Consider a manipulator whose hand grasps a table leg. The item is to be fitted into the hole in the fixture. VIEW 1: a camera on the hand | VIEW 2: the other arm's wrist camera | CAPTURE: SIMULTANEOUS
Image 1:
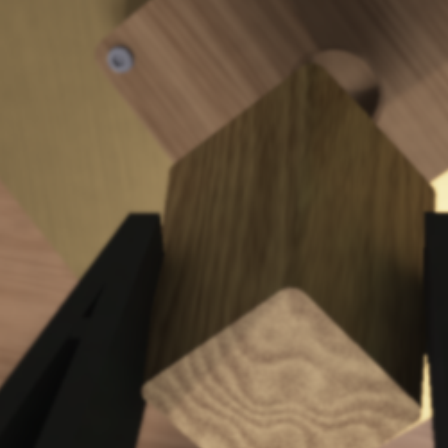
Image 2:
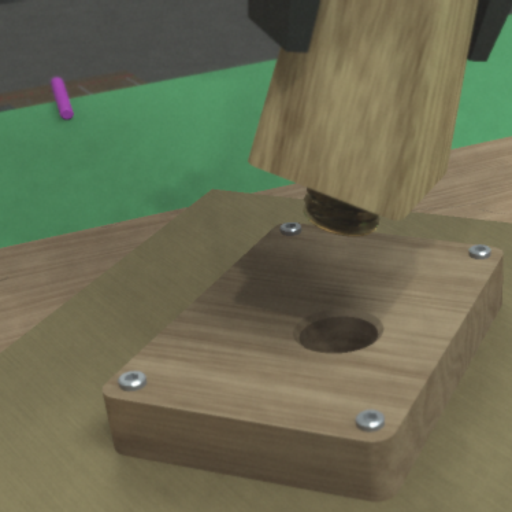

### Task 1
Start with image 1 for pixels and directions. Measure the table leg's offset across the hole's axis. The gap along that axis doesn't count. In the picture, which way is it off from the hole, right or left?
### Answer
right
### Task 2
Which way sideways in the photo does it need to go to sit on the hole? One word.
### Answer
left
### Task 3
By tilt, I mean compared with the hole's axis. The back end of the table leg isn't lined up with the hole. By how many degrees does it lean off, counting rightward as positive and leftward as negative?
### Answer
+12°
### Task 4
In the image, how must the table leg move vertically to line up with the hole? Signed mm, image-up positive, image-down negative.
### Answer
+2 mm
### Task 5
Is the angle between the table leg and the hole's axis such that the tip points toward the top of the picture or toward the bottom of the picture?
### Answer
Up
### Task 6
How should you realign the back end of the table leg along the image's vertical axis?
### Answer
Tilt it up
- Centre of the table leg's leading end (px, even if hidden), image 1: (306, 148)
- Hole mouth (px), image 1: (335, 94)
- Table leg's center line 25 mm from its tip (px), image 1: (298, 231)
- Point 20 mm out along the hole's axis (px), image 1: (309, 125)
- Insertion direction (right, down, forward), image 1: [0.23, -0.22, 0.95]
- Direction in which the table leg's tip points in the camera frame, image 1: [0.02, -0.39, 0.92]
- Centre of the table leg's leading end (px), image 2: (340, 218)
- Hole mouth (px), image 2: (338, 330)
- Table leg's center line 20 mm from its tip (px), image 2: (361, 127)
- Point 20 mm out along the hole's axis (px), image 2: (332, 246)
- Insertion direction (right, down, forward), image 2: [0.01, 0.85, 0.52]
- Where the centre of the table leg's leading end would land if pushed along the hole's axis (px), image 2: (347, 332)
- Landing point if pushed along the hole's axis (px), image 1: (340, 105)
